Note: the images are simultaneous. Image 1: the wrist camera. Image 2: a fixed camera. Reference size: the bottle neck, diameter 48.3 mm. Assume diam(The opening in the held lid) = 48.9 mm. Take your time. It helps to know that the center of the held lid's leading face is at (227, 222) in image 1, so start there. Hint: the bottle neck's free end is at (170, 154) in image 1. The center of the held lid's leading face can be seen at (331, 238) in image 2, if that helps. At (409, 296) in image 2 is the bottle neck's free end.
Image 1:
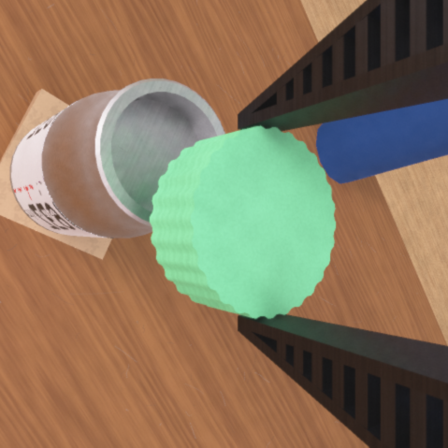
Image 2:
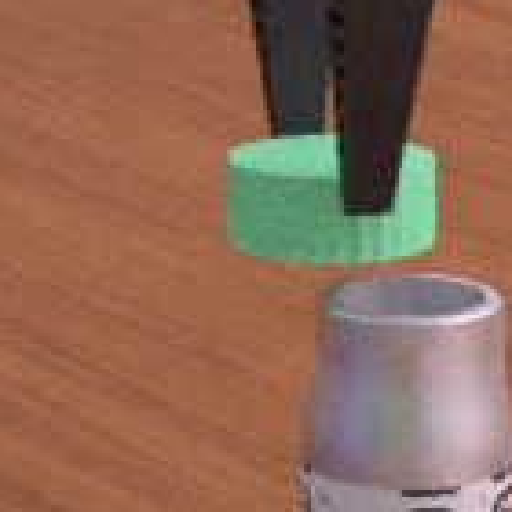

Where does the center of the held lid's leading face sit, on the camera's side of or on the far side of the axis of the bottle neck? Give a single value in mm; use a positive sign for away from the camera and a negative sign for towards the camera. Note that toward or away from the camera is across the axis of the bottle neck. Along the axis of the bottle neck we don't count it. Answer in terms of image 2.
16.2
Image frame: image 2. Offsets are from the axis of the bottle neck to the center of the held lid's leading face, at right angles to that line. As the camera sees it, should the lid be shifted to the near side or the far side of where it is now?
the near side
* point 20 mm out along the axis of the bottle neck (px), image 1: (205, 146)
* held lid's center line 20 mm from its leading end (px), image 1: (268, 222)
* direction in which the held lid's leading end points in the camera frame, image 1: [-0.62, 0.00, 0.78]
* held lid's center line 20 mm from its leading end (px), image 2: (331, 163)
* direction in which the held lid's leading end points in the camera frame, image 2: [-0.03, 0.96, 0.29]
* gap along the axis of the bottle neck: 11.2 mm
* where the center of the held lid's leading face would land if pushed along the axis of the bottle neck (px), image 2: (331, 279)
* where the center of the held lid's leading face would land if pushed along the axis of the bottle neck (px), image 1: (207, 222)
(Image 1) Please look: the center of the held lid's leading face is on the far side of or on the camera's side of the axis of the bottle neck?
far side
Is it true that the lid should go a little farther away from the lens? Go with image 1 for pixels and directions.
No
